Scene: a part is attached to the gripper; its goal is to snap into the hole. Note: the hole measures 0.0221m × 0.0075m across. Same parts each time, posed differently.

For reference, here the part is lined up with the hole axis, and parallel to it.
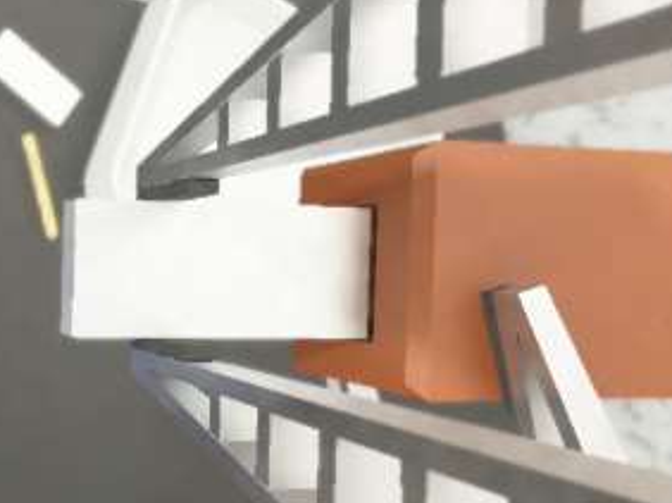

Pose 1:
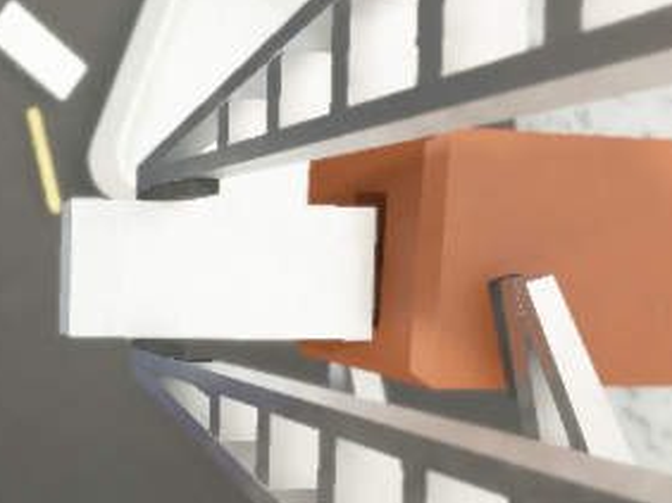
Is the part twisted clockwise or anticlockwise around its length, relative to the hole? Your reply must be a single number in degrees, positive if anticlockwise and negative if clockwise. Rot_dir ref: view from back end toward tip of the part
2

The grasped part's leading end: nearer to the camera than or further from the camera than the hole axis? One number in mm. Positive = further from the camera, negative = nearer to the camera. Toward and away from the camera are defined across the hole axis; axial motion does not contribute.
-1

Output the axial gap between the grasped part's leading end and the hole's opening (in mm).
2

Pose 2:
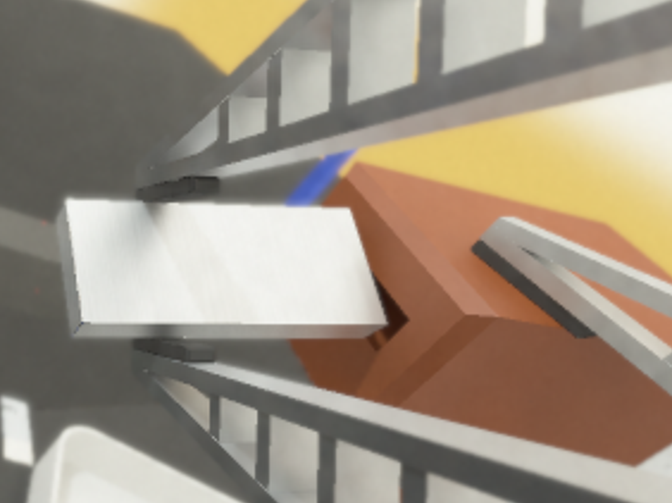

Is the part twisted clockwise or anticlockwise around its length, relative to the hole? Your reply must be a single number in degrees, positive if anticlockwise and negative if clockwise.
-22

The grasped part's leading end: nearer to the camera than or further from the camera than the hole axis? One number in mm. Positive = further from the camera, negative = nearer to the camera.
-1

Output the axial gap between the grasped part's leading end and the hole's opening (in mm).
1
